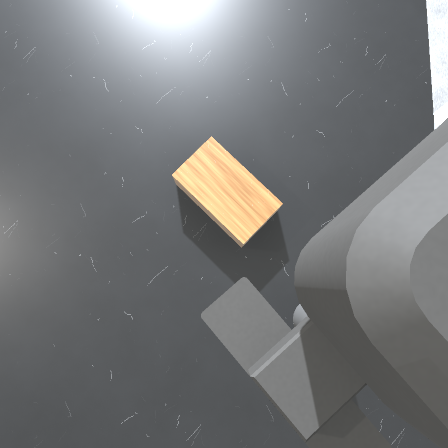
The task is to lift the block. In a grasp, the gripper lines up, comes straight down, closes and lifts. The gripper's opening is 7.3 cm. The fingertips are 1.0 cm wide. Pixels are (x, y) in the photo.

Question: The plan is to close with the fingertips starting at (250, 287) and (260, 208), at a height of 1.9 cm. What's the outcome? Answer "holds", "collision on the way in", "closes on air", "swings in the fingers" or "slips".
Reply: collision on the way in
